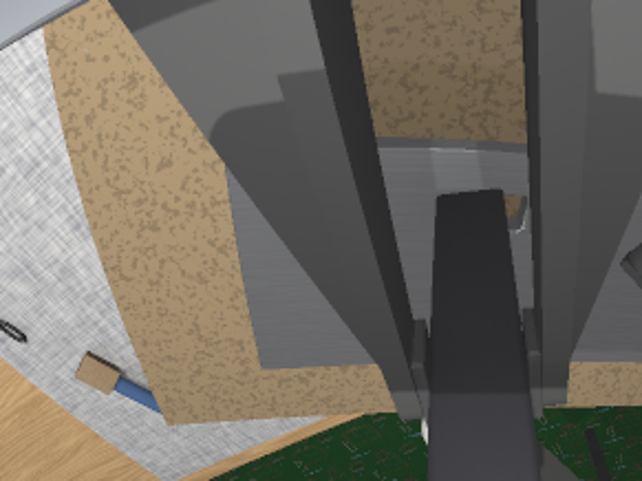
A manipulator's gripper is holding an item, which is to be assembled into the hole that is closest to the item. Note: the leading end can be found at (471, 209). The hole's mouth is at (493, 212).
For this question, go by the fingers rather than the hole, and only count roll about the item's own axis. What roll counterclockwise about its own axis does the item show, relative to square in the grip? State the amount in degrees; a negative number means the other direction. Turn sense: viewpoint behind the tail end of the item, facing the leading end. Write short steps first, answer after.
Across its leading end, its midline runs from (438, 213) to (504, 206)
Square in the fingers, that would run from (438, 213) to (504, 206)
So it's rolled about 0°
Answer: 0
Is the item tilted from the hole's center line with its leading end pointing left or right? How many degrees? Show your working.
Leading end at (471, 209)
50 mm back along its center line: (479, 367)
If it were straight, that would be at (507, 366)
The difference has a component of 27.8 px left
At about 6.21 px/mm, that's 27.8 / 6.21 = 4.5 mm
Its tail end leans asin(4.5 / 50) = 5° that way, so its leading end points right
Answer: right, 5°
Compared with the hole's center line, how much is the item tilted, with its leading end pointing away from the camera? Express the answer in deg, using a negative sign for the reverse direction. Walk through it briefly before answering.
If it were straight, the item would be seen about 31° from end-on
It's seen about 30° from end-on
Its tail end leans 31 - 30 = 1° towards the camera, so its leading end points away from the camera
Answer: 1
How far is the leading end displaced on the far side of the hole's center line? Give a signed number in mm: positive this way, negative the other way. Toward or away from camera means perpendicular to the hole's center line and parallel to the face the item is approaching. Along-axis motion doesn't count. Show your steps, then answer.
Leading end at (471, 209), hole at (493, 212)
Gap along the axis ≈ 3.3 mm
Pushed straight in, it lands at (469, 202)
Its miss has a component of 16.0 px towards the camera
Scale that way ≈ 3.59 px/mm
Offset = 16.0 / 3.59 = 4.5 mm
Answer: -4.5
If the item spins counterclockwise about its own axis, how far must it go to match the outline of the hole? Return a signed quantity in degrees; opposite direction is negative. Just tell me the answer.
-13
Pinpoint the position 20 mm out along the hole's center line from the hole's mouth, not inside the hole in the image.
(507, 261)
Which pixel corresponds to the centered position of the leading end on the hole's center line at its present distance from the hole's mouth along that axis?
(495, 220)
